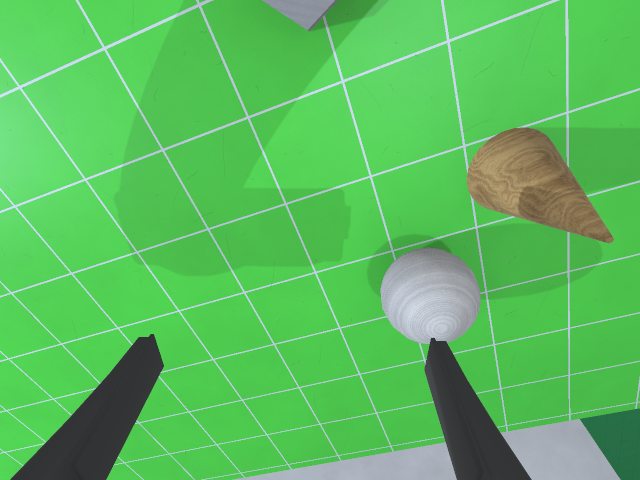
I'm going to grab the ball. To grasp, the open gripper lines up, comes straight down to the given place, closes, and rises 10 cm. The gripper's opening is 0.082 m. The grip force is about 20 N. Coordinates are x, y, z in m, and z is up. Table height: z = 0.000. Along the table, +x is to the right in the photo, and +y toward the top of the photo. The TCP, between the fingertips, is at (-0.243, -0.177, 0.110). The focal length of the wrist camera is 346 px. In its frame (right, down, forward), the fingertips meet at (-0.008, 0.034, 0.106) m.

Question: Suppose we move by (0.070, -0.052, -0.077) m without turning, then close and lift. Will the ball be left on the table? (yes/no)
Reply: no

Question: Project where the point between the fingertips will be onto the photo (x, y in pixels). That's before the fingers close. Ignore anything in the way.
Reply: (430, 314)

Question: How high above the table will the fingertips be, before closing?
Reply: 0.033 m
